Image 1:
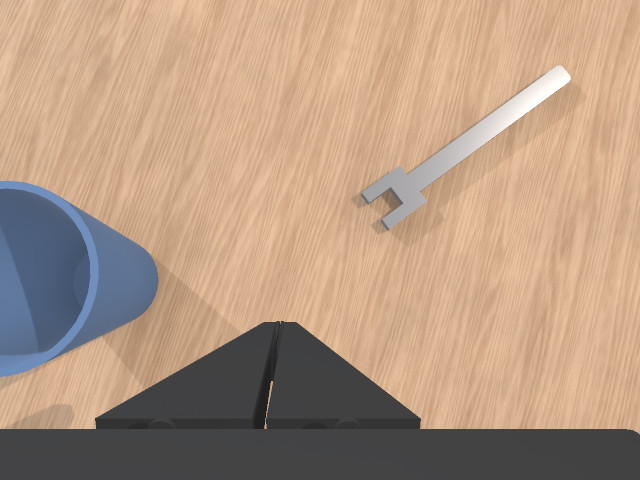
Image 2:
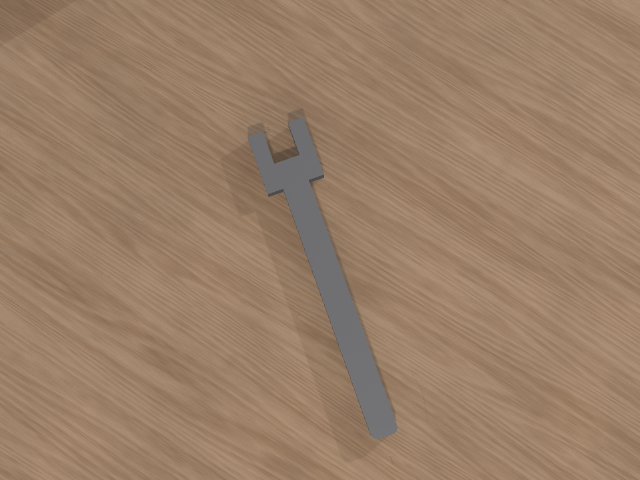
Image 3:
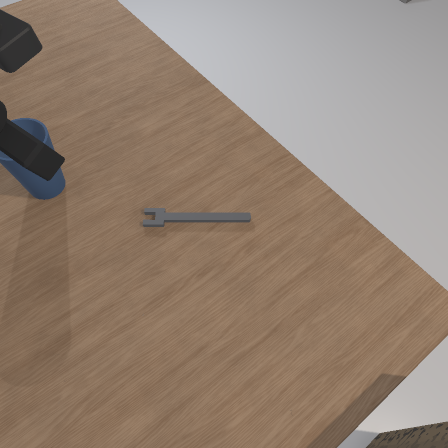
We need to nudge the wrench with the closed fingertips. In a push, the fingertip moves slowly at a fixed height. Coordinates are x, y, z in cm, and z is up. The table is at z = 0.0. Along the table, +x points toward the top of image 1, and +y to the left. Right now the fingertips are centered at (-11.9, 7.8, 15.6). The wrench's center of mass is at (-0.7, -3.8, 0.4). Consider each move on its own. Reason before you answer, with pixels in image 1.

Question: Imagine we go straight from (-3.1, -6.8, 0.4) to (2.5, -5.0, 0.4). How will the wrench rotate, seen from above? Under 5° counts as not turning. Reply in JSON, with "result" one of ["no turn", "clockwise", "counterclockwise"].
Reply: Center of mass: (462, 147)
Path: (507, 181) to (477, 104)
Looking along the push, its line passes 2.1 cm right of the center of mass.
Pushing on the right turns it counterclockwise.
Answer: {"result": "counterclockwise"}

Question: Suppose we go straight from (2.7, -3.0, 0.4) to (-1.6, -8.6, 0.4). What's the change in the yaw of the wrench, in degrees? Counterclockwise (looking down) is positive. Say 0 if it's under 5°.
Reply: Center of mass: (462, 147)
Path: (449, 101) to (532, 160)
Looking along the push, its line passes 2.2 cm left of the center of mass.
Pushing on the left turns it clockwise.
Answer: -32

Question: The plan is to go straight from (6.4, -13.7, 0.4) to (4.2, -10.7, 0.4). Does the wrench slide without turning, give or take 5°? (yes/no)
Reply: Center of mass: (462, 147)
Path: (595, 54) to (556, 82)
Looking along the push, its line passes 0.1 cm left of the center of mass.
That leaves almost no lever to turn it.
Answer: yes

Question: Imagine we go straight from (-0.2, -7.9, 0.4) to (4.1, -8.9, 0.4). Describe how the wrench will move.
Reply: Center of mass: (462, 147)
Path: (521, 141) to (531, 83)
Looking along the push, its line passes 4.0 cm right of the center of mass.
Pushing on the right turns it counterclockwise.
Answer: It slides, and turns counterclockwise by about 10° (seen from above).

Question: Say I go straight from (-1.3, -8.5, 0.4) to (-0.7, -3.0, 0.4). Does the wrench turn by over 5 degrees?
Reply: Center of mass: (462, 147)
Path: (529, 157) to (451, 148)
Looking along the push, its line passes 0.1 cm left of the center of mass.
That leaves almost no lever to turn it.
Answer: No

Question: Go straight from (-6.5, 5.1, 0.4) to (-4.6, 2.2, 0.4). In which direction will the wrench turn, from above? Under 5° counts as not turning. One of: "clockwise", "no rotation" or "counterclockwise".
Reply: Center of mass: (462, 147)
Path: (336, 229) to (377, 202)
Looking along the push, its line passes 0.1 cm left of the center of mass.
That leaves almost no lever to turn it.
Answer: no rotation
